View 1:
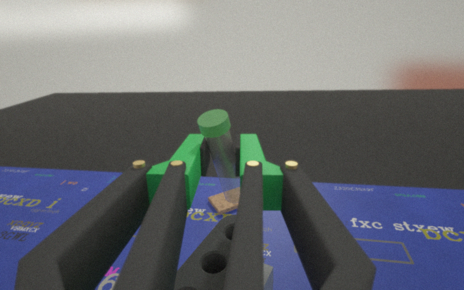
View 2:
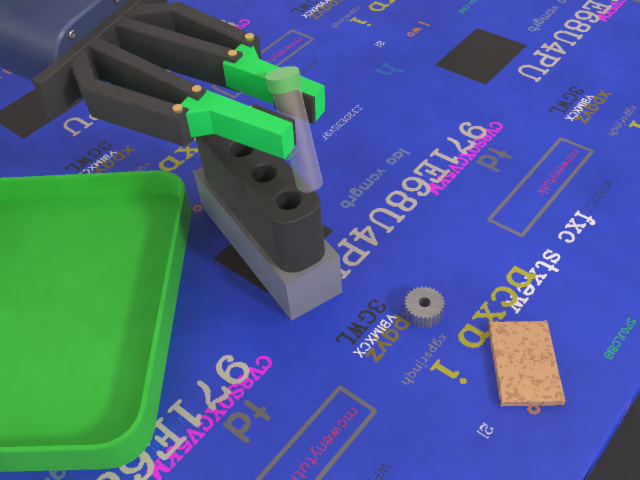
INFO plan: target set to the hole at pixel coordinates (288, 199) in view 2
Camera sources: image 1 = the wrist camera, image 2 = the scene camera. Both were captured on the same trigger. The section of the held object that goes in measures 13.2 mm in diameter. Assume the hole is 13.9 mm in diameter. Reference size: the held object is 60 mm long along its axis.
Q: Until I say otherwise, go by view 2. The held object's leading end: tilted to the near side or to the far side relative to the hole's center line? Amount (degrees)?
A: near side, 15°
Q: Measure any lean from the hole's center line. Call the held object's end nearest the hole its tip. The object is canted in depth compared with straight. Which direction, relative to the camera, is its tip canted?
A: Toward the camera
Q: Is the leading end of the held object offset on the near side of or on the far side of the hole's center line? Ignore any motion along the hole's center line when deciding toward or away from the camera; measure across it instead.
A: near side
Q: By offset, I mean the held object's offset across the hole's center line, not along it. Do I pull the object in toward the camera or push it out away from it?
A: Push it out away from the camera, 9.1 mm.
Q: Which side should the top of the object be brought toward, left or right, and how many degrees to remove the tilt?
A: Right, 7°
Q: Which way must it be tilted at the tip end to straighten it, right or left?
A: left
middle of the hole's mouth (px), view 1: [236, 231]
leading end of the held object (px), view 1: [235, 195]
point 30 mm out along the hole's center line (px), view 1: [233, 190]
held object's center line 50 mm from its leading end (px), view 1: [217, 133]
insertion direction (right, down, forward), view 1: [0.05, 0.92, 0.40]
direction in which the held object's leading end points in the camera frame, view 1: [0.20, 0.77, 0.60]
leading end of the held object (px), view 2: [310, 186]
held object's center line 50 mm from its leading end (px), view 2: [287, 93]
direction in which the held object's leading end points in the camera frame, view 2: [0.21, 0.82, 0.53]
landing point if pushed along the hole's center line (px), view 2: [312, 208]
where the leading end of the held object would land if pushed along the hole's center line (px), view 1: [236, 215]
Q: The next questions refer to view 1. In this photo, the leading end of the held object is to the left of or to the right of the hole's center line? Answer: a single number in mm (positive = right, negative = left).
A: +1.0
